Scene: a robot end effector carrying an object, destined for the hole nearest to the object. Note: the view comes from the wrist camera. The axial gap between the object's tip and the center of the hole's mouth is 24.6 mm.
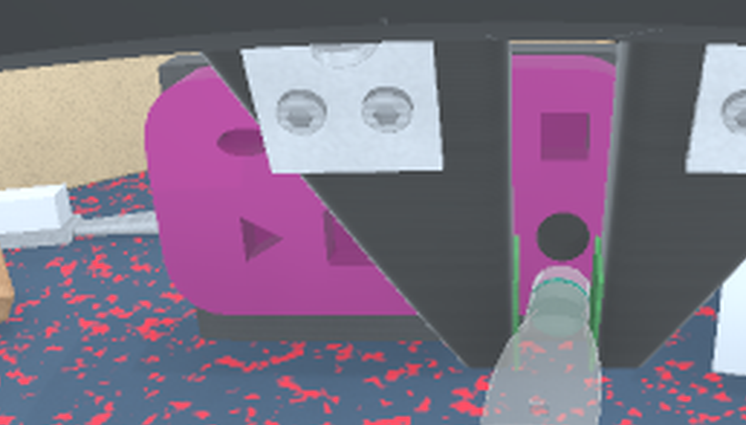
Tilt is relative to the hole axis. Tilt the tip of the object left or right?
Left
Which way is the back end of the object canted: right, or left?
It's canted left.
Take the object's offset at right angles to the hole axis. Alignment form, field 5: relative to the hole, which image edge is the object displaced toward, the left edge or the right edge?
Left edge
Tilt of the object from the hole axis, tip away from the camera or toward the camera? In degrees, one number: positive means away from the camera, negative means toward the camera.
+1
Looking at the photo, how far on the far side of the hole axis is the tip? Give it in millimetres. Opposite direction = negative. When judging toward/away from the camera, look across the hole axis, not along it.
-2.7
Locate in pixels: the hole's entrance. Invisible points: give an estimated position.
(563, 237)
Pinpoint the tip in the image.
(562, 291)
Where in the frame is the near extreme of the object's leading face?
(559, 265)
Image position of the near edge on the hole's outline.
(560, 212)
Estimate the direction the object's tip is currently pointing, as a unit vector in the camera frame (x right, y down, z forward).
[0.12, -0.47, 0.88]
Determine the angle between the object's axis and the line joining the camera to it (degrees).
27
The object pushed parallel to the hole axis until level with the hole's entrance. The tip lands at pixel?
(556, 222)
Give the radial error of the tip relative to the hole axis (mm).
2.9
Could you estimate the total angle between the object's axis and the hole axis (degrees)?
7
